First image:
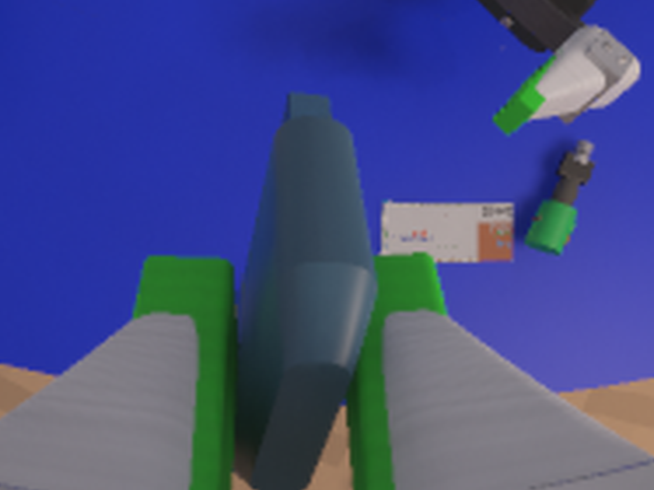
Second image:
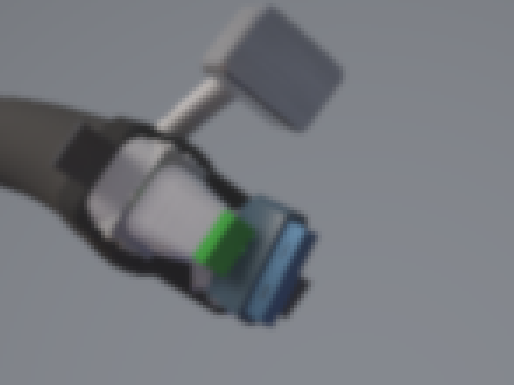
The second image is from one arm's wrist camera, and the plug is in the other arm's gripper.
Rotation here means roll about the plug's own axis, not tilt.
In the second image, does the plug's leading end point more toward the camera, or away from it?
toward
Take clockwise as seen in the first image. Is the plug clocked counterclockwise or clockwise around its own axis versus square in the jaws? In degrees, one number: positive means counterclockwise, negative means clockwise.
-10
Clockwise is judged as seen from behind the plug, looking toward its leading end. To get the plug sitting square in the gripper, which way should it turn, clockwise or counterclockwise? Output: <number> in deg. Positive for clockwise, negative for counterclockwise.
-10
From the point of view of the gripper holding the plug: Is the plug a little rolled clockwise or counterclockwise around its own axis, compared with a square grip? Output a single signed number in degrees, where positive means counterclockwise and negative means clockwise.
-10
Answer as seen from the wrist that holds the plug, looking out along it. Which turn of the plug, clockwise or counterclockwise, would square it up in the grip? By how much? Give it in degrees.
counterclockwise, 10°
